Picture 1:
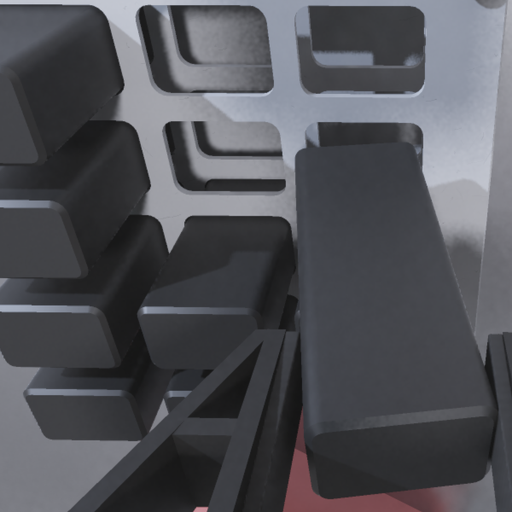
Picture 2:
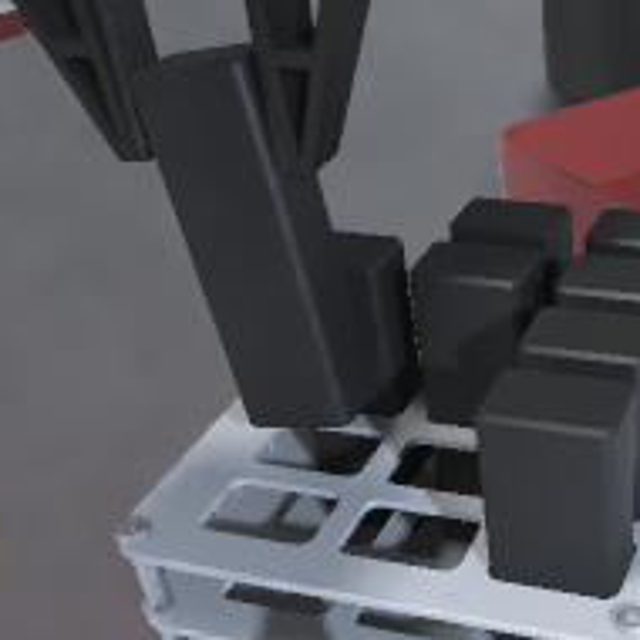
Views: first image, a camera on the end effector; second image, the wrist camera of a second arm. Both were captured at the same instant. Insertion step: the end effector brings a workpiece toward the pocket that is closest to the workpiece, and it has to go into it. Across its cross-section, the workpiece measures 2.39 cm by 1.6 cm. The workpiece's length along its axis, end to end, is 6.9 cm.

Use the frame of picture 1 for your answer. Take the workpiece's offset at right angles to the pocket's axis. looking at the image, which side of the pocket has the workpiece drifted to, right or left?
left
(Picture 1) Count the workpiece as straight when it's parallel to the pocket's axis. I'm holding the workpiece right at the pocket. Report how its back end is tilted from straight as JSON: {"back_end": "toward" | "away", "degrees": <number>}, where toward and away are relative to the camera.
{"back_end": "away", "degrees": 3}
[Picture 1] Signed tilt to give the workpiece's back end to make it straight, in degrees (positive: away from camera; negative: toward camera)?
-3°
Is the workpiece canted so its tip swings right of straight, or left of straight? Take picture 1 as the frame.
Left
